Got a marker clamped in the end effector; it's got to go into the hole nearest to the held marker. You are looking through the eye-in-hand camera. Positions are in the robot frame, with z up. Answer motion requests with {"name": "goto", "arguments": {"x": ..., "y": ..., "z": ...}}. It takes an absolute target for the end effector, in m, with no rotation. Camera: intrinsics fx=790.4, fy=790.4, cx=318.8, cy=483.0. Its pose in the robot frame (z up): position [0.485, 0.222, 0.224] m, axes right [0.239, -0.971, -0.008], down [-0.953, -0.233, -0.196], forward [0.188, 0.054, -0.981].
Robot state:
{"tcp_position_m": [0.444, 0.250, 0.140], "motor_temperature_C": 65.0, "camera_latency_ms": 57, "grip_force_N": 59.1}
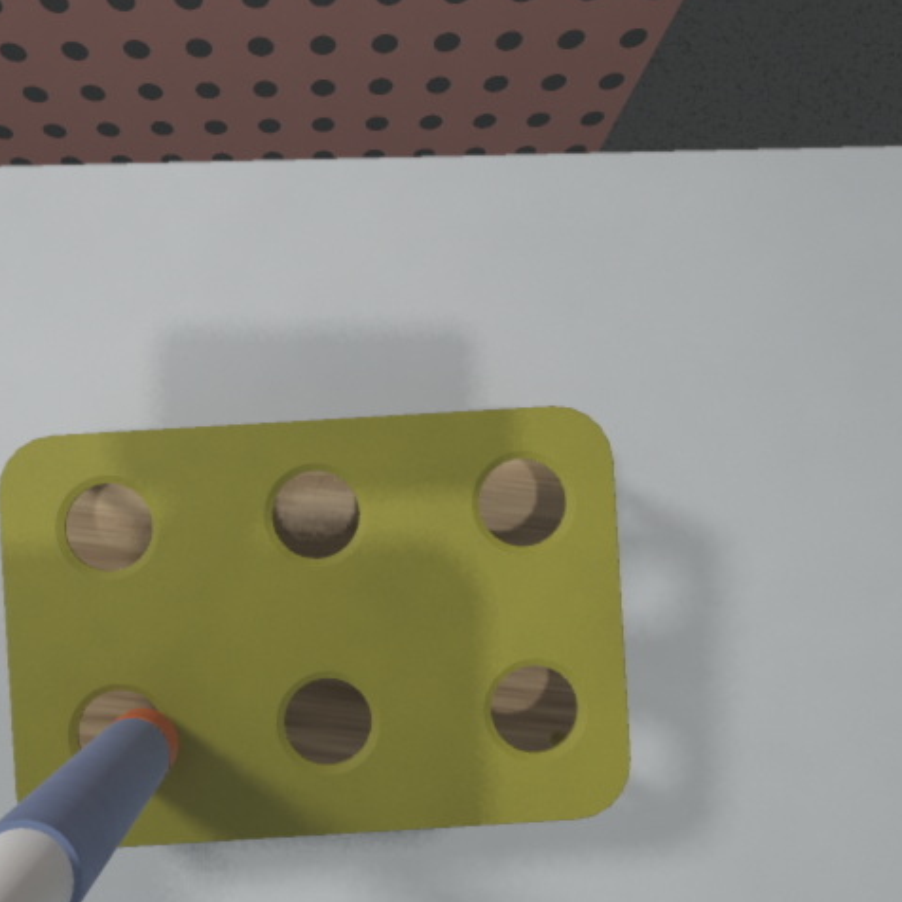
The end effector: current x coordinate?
0.444
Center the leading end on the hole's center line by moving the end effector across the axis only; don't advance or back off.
{"name": "goto", "arguments": {"x": 0.444, "y": 0.255, "z": 0.140}}
